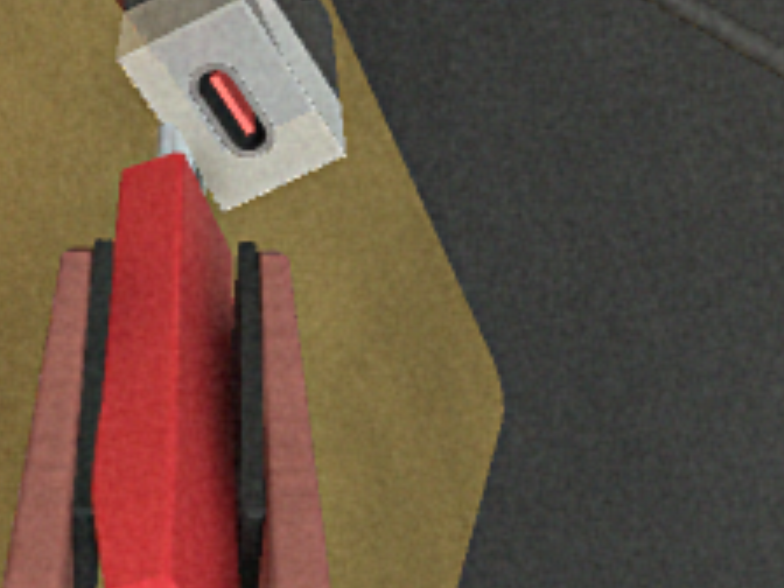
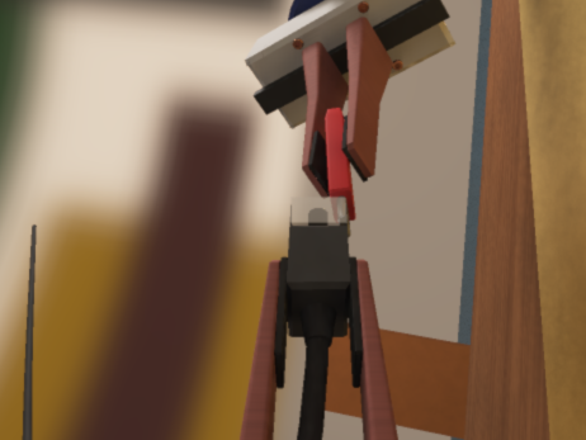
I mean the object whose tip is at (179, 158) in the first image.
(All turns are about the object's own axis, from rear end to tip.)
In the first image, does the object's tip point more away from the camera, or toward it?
Away

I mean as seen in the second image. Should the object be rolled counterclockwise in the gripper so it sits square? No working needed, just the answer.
Yes

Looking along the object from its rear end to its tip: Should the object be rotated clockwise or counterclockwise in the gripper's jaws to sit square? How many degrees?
Clockwise, 23.3°

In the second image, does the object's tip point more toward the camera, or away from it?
Toward

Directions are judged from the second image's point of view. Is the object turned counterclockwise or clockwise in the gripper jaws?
Clockwise

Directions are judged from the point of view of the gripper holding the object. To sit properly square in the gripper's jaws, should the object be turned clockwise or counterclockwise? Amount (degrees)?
Clockwise, 23.3°
